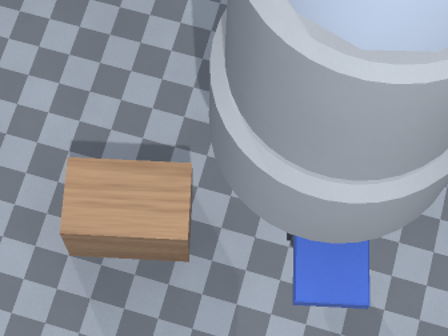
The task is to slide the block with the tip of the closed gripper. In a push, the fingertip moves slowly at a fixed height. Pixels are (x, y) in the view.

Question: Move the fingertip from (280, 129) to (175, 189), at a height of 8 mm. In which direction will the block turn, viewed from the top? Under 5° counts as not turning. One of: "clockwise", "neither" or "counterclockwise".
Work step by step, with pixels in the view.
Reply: In the view, it goes mostly left.
The center of mass is at (129, 210). Projected to the push's height, it's at (130, 217).
The push's line passes through the center of mass.
Pushing left, through the center of mass, slides it with almost no turn.
Answer: neither
